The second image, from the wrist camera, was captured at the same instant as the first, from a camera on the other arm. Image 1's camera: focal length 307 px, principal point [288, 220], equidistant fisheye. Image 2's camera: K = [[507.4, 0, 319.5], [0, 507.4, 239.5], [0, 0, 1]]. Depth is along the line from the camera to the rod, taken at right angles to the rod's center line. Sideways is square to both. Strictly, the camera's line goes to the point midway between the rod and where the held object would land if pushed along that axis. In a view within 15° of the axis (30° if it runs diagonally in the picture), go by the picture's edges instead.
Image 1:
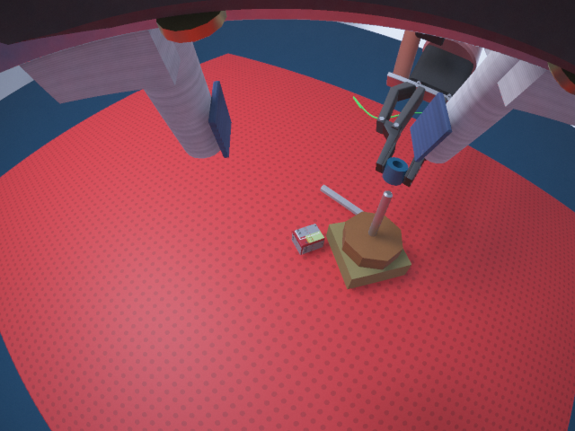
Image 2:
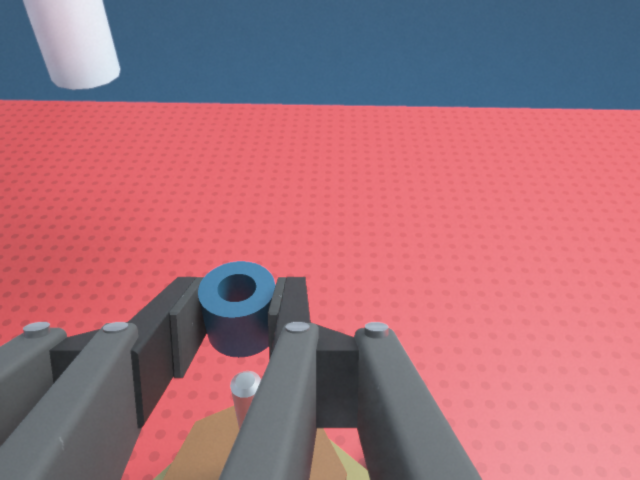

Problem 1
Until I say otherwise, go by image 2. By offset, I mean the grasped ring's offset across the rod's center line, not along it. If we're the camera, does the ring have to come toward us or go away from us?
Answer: toward us
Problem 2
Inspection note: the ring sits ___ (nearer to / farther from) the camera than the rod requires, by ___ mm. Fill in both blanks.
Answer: Farther from, 3.1 mm
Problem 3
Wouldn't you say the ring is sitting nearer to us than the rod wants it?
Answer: No
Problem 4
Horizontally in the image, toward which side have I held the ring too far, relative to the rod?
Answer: The right.
